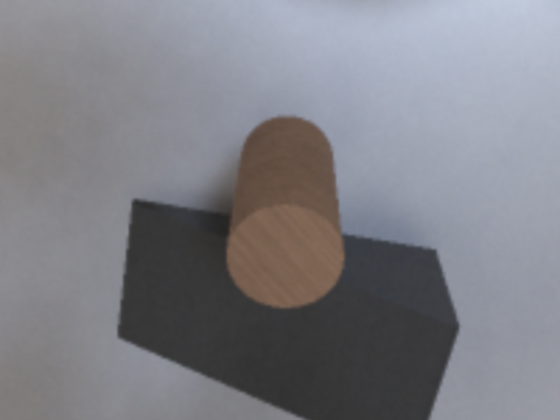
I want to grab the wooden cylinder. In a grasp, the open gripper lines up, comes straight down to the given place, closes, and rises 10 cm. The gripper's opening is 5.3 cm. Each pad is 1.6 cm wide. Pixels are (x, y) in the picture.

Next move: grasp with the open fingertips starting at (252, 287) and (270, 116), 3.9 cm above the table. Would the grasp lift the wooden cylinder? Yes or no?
Yes
